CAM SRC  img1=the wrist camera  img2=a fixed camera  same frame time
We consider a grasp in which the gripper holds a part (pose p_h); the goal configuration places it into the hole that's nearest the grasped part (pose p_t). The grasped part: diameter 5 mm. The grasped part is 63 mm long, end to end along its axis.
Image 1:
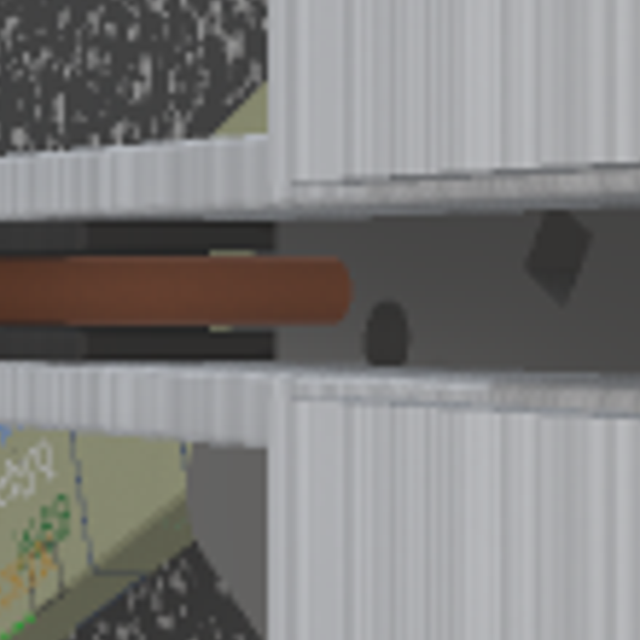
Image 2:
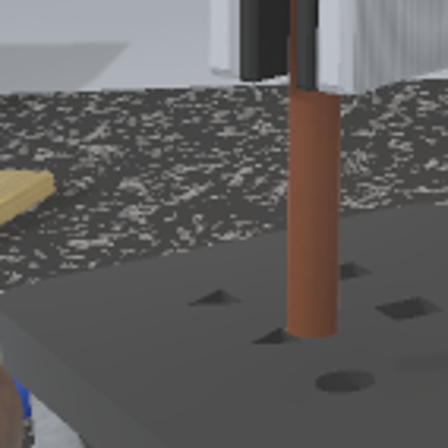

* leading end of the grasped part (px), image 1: (331, 290)
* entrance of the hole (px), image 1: (386, 340)
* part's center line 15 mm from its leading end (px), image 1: (155, 290)
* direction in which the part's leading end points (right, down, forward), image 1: [0.88, 0.00, 0.47]
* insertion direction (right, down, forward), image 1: [0.92, 0.05, 0.39]
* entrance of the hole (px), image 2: (345, 381)
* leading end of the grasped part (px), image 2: (312, 330)
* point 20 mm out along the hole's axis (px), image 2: (329, 180)
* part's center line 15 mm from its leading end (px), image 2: (314, 178)
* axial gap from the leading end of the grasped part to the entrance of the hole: 4.8 mm
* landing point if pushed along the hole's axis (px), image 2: (316, 376)
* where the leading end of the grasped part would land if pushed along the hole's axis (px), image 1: (387, 294)
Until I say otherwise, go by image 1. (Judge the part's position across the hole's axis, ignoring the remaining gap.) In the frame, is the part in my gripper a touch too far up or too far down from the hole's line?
up
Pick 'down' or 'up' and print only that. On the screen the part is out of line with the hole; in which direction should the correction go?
down
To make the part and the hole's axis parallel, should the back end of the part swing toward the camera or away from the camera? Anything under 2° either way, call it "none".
away
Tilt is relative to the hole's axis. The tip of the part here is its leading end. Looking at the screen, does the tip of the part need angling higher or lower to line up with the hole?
Lower
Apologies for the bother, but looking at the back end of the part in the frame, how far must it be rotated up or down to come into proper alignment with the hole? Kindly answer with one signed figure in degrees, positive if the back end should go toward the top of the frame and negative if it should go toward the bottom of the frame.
+2.9°
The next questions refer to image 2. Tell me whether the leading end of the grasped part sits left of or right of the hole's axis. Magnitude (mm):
2.8 mm left
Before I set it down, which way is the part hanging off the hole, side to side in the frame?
Left
